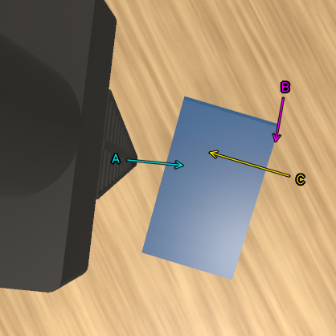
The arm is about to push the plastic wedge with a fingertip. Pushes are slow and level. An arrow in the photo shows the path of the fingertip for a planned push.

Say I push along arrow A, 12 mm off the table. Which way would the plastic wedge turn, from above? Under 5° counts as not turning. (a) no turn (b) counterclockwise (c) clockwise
a
